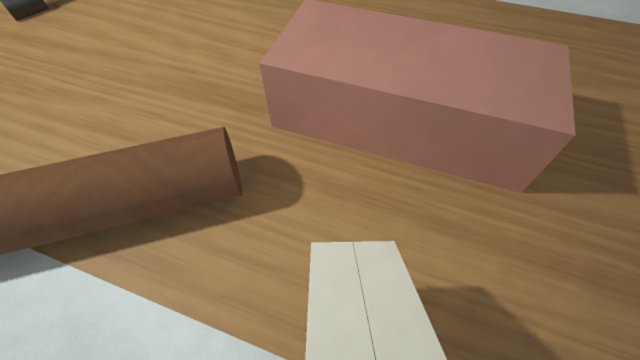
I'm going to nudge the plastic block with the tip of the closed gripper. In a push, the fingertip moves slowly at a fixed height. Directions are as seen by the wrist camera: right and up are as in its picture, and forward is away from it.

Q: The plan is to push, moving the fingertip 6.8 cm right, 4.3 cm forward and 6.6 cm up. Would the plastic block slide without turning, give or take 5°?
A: No
